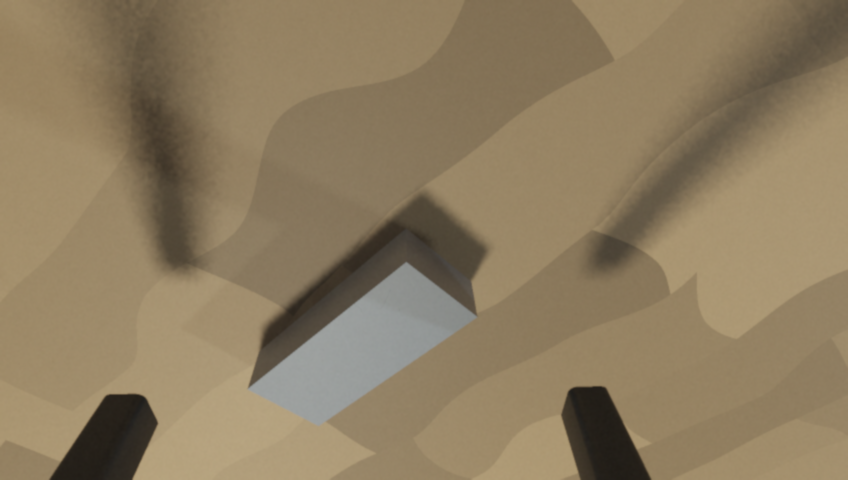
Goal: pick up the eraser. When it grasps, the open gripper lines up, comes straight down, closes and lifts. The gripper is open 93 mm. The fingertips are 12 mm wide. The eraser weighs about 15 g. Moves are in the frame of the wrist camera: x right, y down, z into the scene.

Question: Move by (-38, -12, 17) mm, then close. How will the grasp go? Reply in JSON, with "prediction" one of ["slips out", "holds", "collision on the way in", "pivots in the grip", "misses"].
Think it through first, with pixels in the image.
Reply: Open fingertips: (42, 341) and (404, 337)
Their height above the table: 6 mm
Way in: a finger hits the eraser at (438, 341).
Answer: {"prediction": "collision on the way in"}

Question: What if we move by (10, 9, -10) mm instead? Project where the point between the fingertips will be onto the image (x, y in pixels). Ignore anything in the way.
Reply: (405, 466)

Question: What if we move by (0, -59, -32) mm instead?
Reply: (337, 110)
